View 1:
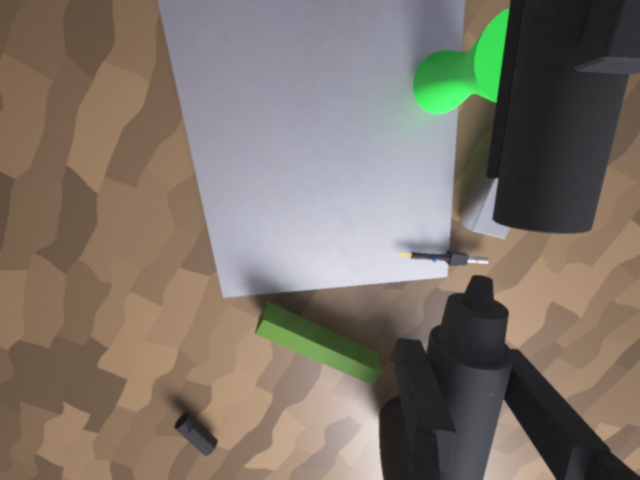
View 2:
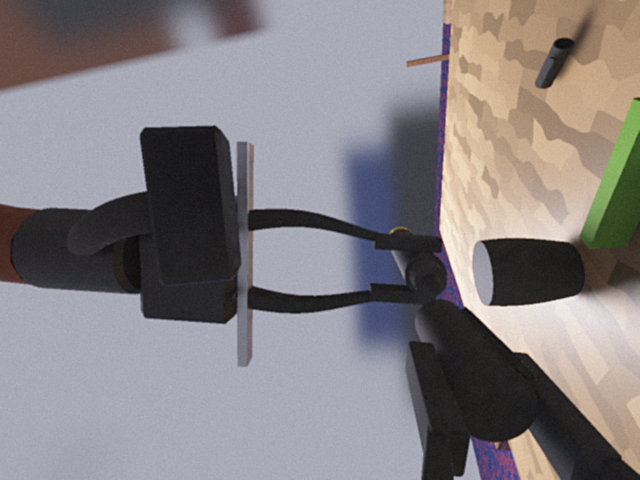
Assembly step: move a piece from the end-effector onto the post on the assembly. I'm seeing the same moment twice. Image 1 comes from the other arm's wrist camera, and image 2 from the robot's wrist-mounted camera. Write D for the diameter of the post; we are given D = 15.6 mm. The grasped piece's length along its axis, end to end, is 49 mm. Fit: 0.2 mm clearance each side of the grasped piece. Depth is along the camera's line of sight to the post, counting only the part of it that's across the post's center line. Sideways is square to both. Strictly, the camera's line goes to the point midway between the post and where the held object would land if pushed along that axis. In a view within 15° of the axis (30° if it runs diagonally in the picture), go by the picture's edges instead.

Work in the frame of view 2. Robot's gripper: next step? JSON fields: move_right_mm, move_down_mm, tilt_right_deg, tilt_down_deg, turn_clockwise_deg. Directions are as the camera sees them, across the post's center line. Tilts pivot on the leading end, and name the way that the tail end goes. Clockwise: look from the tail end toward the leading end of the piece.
{"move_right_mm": 0.7, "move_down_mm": -9.5, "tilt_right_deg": 0, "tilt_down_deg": 2, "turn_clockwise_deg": 0}
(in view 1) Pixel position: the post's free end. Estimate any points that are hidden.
[482, 278]
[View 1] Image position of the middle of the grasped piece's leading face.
[538, 223]
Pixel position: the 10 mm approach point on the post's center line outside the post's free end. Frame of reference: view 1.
[490, 239]
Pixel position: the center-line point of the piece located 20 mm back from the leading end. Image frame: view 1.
[556, 130]
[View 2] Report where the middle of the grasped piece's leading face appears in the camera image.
[439, 322]
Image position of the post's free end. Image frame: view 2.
[434, 286]
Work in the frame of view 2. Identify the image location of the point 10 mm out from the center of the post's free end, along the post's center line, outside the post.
[440, 294]
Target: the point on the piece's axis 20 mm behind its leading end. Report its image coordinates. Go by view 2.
[455, 346]
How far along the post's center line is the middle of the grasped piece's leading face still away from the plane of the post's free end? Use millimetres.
14.5 mm
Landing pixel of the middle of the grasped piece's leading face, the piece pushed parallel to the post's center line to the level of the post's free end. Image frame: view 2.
[431, 308]
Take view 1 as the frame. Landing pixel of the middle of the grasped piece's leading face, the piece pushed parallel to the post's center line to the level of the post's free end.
[524, 282]
